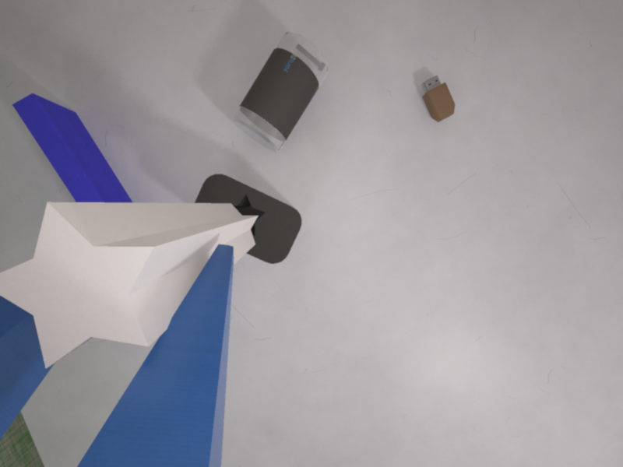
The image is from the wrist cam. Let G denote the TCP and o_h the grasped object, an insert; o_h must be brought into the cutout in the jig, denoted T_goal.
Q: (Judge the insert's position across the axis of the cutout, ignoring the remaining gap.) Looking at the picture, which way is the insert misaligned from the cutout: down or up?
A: Down
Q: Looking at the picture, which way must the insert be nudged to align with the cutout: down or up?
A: Up
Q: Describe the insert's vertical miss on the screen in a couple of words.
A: Too far down
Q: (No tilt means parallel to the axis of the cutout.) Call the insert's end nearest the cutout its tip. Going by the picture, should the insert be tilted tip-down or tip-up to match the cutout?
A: tip-down
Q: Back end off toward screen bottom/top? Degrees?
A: Toward screen bottom, 1.8°
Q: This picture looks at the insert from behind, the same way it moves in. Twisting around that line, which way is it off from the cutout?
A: Counterclockwise.
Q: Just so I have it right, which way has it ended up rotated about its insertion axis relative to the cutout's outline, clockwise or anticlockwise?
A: Anticlockwise
